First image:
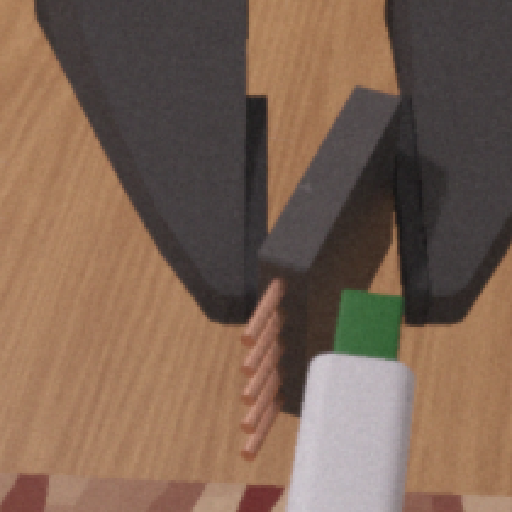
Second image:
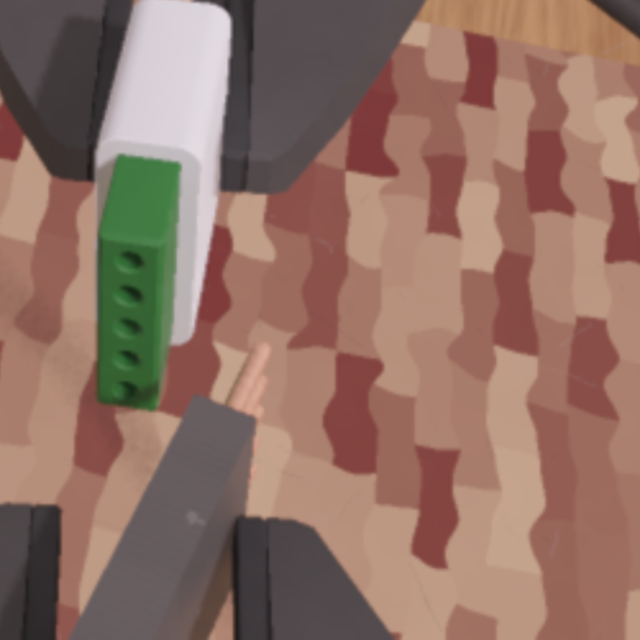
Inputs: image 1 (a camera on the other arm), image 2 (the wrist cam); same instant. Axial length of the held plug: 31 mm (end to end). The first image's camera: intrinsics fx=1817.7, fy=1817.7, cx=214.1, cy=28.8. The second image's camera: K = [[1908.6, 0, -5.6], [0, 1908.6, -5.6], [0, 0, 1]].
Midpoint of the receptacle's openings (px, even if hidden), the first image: [367, 370]
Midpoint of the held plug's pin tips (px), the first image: [247, 400]
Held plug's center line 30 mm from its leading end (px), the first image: [371, 172]
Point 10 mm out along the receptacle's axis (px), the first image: [379, 278]
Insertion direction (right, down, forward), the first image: [-0.16, 0.62, -0.77]
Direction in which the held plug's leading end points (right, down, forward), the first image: [-0.40, 0.56, -0.72]
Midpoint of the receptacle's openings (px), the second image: [127, 329]
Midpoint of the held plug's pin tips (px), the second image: [255, 409]
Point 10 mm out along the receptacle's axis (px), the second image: [103, 441]
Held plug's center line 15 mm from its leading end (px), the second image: [175, 574]
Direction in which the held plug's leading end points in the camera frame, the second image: [0.45, -0.59, 0.67]
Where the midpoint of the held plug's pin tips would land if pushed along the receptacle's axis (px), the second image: [255, 404]
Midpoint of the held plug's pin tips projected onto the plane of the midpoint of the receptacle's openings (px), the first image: [247, 404]
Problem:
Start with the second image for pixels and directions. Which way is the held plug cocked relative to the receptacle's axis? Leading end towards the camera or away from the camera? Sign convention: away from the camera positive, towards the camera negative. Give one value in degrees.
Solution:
-2
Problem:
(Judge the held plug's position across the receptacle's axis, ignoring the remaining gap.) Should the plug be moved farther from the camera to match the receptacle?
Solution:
No
